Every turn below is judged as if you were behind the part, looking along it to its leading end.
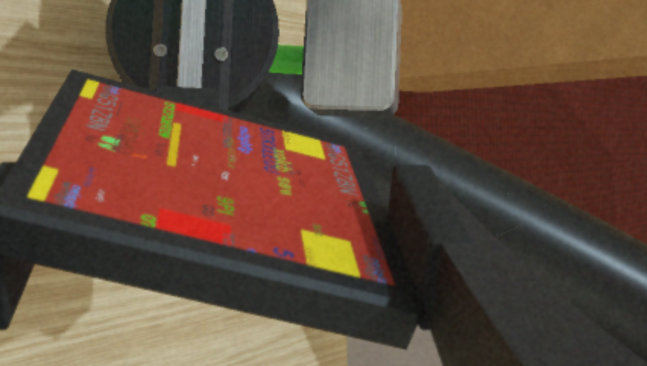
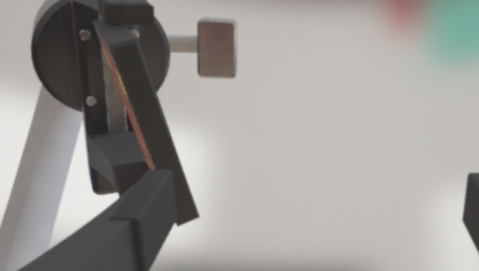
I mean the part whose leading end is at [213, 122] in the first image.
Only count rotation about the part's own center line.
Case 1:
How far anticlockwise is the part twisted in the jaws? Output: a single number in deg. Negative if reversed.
-15
